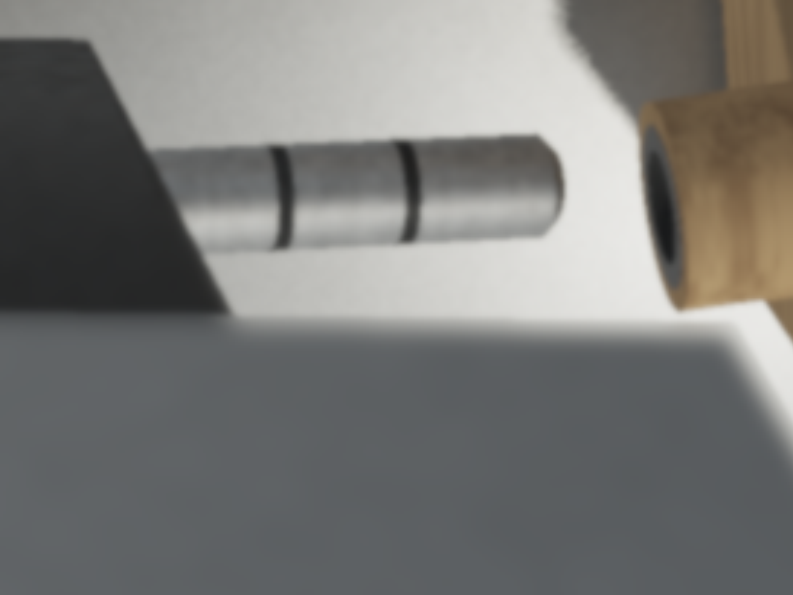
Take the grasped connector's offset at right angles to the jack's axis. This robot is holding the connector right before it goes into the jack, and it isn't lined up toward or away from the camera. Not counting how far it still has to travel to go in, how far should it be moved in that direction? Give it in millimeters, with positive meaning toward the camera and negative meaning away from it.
+4.2 mm

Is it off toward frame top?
Yes

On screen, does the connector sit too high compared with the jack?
Yes

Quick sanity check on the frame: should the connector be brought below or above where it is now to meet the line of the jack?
Below

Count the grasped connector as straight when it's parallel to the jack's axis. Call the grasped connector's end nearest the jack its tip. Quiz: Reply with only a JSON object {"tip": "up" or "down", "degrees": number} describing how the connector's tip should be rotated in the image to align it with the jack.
{"tip": "up", "degrees": 5.3}

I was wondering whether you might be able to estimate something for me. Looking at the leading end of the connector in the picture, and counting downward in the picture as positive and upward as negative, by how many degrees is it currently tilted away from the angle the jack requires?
+5.3°

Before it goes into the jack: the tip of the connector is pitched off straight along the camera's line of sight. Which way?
Away from the lens
